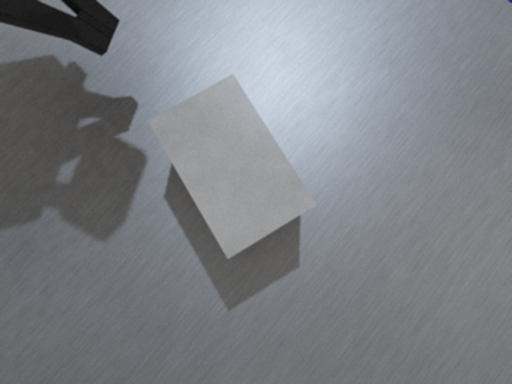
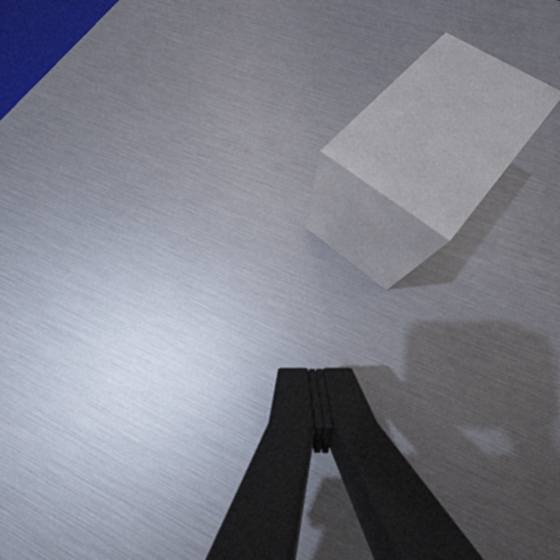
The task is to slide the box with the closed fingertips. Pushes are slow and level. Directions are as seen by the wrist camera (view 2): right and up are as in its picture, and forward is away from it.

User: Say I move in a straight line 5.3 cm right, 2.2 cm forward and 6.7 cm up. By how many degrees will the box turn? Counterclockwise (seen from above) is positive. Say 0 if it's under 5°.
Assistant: 20

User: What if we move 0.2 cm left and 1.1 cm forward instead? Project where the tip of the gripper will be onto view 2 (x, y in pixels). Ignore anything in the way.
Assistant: [304, 369]

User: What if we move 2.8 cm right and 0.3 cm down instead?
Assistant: [409, 391]
